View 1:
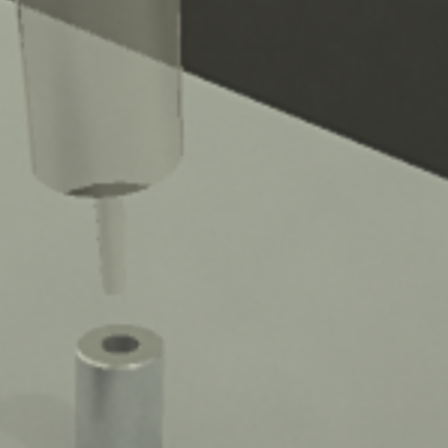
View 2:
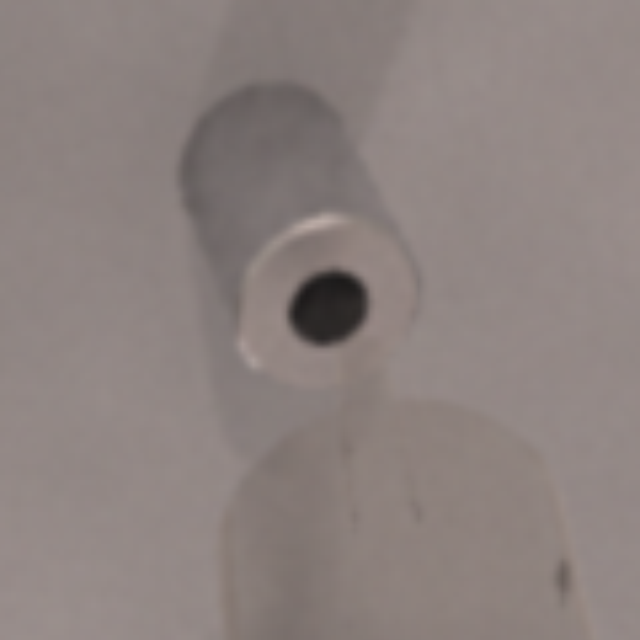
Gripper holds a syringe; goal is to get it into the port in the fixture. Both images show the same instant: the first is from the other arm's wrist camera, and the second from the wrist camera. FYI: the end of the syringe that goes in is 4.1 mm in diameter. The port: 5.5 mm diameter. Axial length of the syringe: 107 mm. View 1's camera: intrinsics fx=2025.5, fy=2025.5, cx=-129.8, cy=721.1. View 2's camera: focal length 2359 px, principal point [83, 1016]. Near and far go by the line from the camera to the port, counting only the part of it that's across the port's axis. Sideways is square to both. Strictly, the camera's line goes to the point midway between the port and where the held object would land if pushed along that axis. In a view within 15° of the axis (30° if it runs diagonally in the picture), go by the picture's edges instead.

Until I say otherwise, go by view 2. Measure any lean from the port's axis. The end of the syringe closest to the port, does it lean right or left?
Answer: It leans right.

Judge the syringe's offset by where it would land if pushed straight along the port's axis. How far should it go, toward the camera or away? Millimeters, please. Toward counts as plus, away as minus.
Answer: -1.0 mm

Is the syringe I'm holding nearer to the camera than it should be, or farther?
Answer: It's nearer than it should be.
